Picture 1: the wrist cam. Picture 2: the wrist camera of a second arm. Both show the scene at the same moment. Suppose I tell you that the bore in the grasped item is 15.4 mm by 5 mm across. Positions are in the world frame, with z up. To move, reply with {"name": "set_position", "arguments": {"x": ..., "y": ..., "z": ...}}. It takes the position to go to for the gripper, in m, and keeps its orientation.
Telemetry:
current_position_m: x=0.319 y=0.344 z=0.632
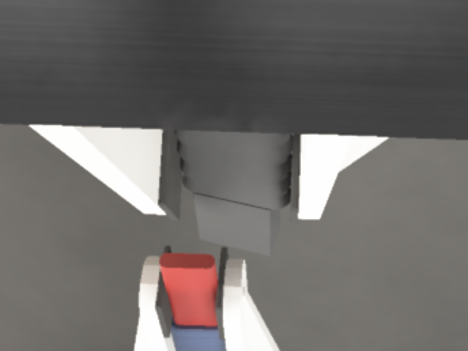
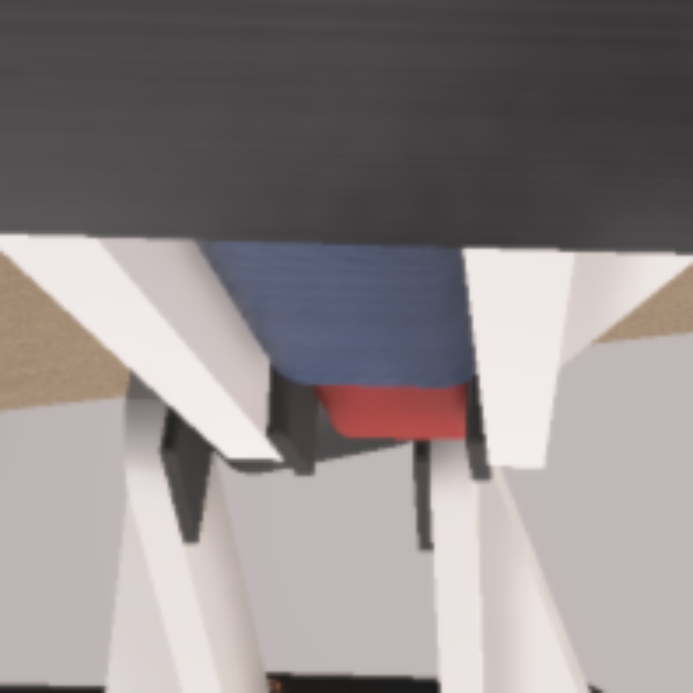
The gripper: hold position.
{"name": "set_position", "arguments": {"x": 0.319, "y": 0.344, "z": 0.632}}
